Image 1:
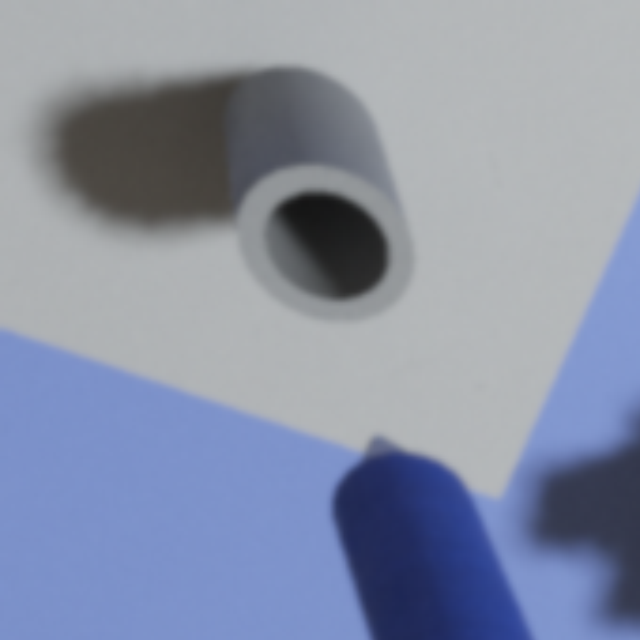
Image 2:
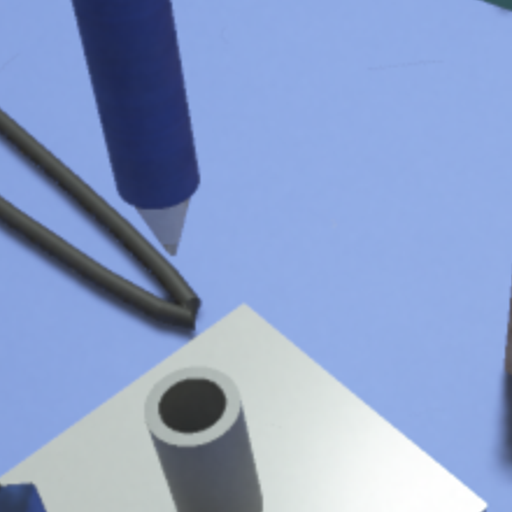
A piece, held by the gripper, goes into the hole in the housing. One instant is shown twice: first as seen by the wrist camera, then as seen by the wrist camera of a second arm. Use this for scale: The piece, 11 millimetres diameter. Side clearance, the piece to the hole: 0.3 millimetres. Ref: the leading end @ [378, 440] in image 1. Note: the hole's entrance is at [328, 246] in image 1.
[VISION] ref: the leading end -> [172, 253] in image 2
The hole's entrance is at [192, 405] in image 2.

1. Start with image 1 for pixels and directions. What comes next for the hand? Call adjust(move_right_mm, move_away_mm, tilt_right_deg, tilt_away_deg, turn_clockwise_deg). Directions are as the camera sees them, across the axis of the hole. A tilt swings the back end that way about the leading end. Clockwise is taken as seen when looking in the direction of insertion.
adjust(-0.6, -3.3, -3, 0, 0)
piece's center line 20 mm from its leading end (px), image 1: [419, 550]
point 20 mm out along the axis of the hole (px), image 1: [345, 324]
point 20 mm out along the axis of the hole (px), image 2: [171, 331]
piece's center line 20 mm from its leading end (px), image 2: [150, 141]
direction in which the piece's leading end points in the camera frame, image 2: [-0.01, 0.65, 0.76]
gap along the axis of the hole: 38.0 mm
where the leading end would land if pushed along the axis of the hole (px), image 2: [212, 406]
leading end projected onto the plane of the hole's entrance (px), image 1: [342, 278]

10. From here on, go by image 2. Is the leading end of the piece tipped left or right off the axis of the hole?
left

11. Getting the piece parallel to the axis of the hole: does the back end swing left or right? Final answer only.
left

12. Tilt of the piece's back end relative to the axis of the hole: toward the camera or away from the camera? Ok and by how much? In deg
away, 3 deg

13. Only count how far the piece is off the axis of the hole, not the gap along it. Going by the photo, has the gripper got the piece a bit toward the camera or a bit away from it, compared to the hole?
A bit toward the camera, 1.4 mm.

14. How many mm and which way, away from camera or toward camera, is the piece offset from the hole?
1.4 mm toward the camera.
